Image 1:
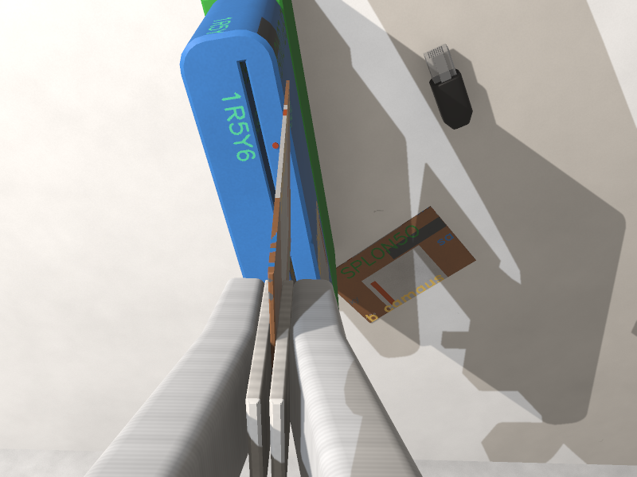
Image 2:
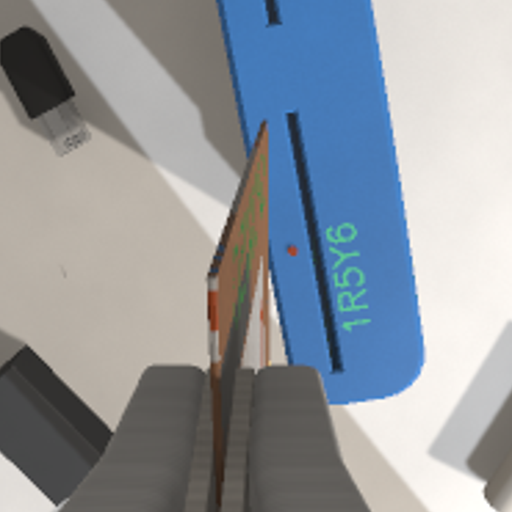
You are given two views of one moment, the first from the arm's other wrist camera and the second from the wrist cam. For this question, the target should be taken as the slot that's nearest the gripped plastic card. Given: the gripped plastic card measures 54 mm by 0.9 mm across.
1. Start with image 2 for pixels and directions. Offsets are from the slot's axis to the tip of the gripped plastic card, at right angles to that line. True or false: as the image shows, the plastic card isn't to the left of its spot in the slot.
False
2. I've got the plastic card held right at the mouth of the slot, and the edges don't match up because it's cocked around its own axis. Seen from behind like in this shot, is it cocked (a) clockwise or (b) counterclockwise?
a
